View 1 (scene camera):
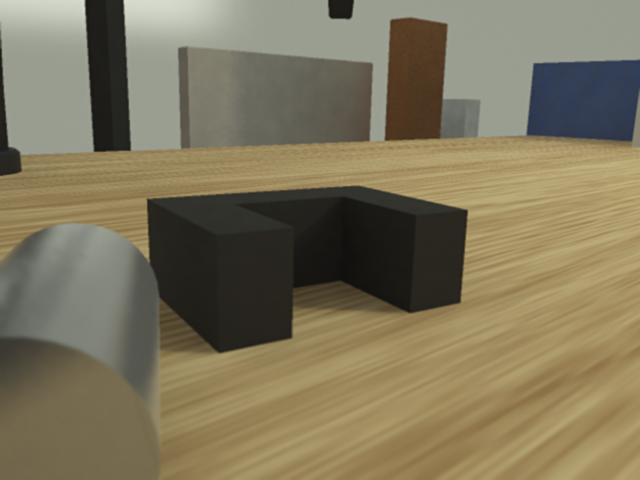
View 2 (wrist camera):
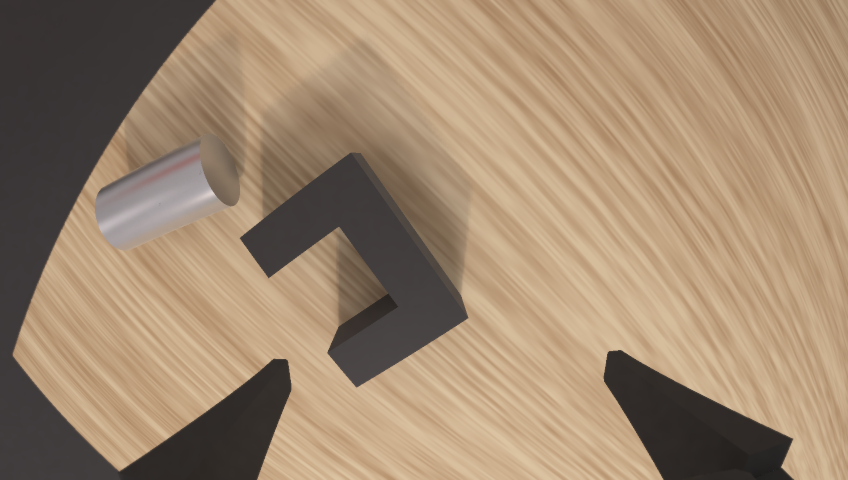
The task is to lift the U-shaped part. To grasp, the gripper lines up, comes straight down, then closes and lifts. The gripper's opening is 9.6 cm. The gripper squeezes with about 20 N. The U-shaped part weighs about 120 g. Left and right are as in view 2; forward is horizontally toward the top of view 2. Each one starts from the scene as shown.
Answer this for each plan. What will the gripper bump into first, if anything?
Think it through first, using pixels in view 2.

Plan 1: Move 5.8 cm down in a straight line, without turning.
Path of the gripper's tip: (452, 375) to (440, 308)
Height above the table: 10.5 cm to 4.7 cm
Nothing is in the way.
Answer: Nothing

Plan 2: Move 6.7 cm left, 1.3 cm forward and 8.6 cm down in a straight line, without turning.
Path of the gripper's tip: (452, 375) to (297, 262)
Height above the table: 10.5 cm to 1.8 cm
After 9.2 cm, a finger hits the U-shaped part at (427, 264).
Answer: The U-shaped part

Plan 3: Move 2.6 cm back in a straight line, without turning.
Path of the gripper's tip: (452, 375) to (448, 445)
Height above the table: 10.5 cm to 10.5 cm
Nothing is in the way.
Answer: Nothing
